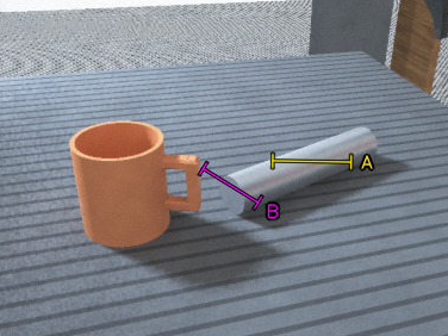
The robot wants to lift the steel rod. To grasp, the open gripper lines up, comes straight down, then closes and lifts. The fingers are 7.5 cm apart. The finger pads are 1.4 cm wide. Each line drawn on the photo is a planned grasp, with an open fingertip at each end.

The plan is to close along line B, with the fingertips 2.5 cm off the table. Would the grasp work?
No.
